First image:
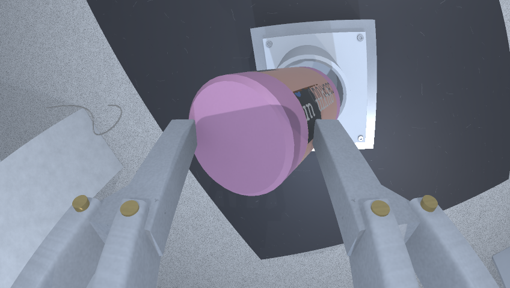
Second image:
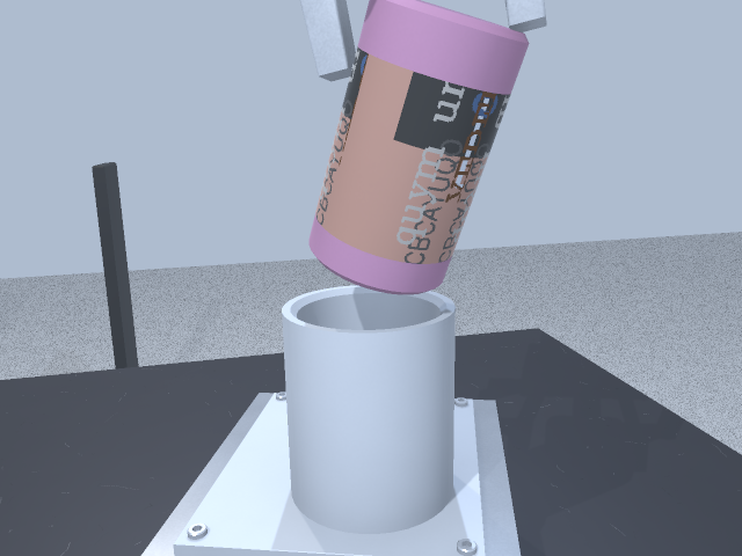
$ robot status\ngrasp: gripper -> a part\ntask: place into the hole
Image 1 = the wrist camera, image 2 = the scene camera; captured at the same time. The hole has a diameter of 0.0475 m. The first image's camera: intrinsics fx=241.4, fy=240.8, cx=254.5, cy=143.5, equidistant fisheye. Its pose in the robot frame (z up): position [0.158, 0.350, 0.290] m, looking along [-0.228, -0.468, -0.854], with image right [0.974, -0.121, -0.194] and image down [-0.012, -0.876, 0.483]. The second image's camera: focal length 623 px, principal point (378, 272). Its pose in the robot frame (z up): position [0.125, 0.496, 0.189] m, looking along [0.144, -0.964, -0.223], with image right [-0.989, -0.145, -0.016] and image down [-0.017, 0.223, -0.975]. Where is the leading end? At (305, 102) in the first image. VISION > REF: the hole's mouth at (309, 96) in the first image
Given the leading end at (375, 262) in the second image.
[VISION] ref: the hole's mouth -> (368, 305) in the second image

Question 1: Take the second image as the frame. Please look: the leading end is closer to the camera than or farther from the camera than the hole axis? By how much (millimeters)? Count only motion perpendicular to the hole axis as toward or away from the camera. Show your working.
The second image: leading end at (375, 262), hole at (368, 305)
The first image: leading end at (305, 102), hole at (309, 96)
Let g be the gap along the axis, d the offset away from the second image's camera, and s the offset to the right in the second image
s ≈ 2.6 mm
In the second image it looks 14.1 mm out along the axis: 0.96 g + 0.28 d = 14.1
In the first image it looks 4.1 mm out along the axis: 0.3 g + 0.94 d + 0.15 s = 4.1
Solving: g = 14.9 mm, d = -0.8 mm
=> closer, 0.8 mm
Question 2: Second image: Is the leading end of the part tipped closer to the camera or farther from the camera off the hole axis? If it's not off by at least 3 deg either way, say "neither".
farther
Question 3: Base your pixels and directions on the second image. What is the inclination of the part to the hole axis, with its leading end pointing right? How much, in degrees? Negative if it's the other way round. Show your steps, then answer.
Leading end at (375, 262)
50 mm back along its center line: (421, 111)
If it were straight, that would be at (372, 102)
The difference has a component of 47.3 px right
At about 3.35 px/mm, that's 47.3 / 3.35 = 14.1 mm
Its back end leans asin(14.1 / 50) = 16° that way, so its leading end points left
=> -16
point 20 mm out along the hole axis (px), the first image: (309, 106)
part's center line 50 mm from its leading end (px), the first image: (268, 121)
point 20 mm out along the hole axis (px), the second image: (367, 246)
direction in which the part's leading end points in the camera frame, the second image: [-0.27, 0.87, 0.41]
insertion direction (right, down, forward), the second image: [0.02, 0.97, 0.22]
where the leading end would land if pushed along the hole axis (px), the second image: (376, 306)
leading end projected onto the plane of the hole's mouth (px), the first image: (305, 95)
